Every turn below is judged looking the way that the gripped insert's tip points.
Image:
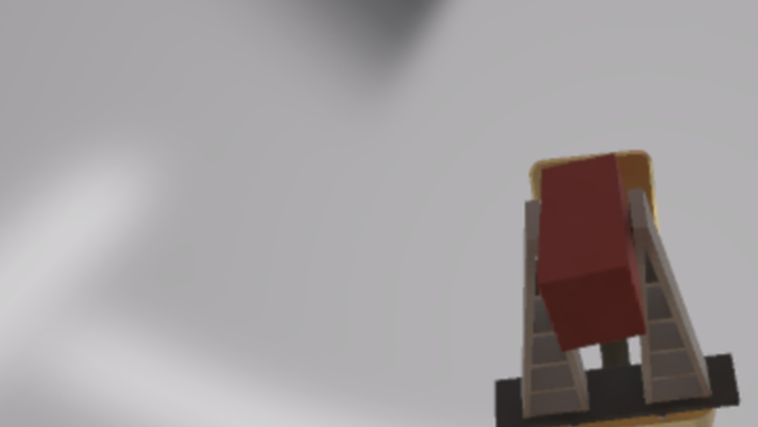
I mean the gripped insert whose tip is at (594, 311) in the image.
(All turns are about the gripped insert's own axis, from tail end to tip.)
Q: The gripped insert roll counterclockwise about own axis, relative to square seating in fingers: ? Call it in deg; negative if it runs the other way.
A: -7
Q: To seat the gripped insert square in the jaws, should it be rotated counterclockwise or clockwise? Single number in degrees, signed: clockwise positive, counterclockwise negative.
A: -7
